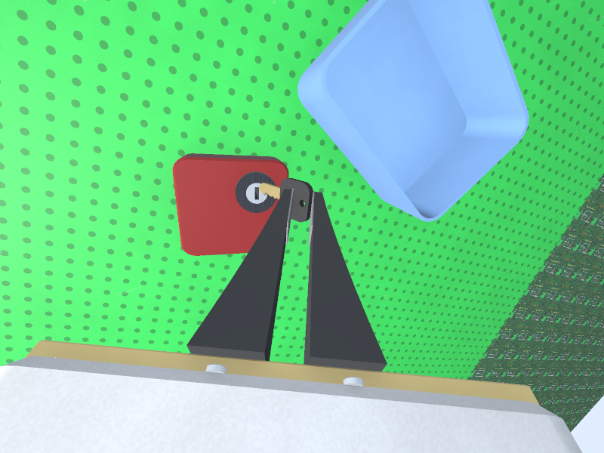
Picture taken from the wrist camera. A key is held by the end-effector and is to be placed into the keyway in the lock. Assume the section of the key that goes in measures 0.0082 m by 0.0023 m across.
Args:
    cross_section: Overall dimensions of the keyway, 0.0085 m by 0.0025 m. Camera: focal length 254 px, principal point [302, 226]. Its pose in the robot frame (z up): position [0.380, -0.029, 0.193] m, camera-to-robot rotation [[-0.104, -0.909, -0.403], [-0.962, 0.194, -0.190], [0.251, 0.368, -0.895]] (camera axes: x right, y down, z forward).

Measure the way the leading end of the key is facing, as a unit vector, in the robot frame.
[0.11, 0.53, -0.84]
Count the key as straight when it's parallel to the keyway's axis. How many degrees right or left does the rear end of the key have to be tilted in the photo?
33° left.
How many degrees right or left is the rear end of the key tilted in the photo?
33° right.
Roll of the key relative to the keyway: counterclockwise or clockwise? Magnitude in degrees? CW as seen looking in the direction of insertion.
Clockwise, 2°
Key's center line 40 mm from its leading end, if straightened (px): [269, 206]
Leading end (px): [260, 188]
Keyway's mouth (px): [256, 193]
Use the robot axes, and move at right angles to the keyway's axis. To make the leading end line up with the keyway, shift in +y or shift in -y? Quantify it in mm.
+y, 2.6 mm
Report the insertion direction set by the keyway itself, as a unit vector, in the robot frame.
[0.00, 0.00, -1.00]
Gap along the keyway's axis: 6.8 mm
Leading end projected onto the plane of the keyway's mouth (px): [259, 185]
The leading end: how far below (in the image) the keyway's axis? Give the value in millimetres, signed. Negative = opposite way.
-5.2
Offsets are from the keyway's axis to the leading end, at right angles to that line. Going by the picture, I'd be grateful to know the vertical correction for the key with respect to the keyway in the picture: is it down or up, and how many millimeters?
Down, 5.2 mm
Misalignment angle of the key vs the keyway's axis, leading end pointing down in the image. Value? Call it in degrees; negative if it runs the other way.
-3
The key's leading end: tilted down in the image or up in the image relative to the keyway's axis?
Up
